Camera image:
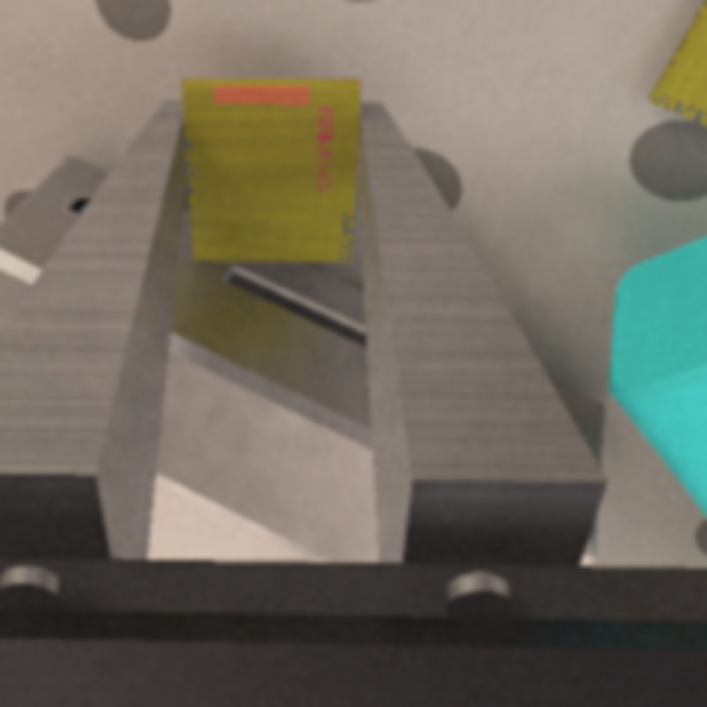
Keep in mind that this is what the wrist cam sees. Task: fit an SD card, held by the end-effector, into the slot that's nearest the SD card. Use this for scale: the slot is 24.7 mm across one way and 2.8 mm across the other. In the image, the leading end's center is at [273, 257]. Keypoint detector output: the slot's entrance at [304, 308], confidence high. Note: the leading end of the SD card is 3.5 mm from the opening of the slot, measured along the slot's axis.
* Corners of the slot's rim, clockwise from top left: [234, 268], [382, 337], [377, 350], [227, 279]
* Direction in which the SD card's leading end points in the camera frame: [0.01, 0.81, 0.59]
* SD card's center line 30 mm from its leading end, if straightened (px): [334, 102]
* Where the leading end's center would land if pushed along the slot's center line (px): [266, 273]
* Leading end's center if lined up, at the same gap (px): [311, 292]

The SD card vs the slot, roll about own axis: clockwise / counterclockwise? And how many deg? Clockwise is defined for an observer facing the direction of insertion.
Counterclockwise, 19 degrees

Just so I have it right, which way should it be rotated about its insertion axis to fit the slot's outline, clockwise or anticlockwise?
Clockwise

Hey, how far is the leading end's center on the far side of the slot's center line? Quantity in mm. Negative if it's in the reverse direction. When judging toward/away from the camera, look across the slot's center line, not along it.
3.9

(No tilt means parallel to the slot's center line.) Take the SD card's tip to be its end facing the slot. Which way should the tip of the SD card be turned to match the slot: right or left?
Left

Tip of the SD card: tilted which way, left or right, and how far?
16° to the right

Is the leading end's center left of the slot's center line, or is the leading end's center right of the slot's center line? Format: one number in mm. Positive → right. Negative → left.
-7.4

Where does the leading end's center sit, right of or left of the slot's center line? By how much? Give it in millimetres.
Left, 7.4 mm
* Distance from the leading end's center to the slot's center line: 8.3 mm
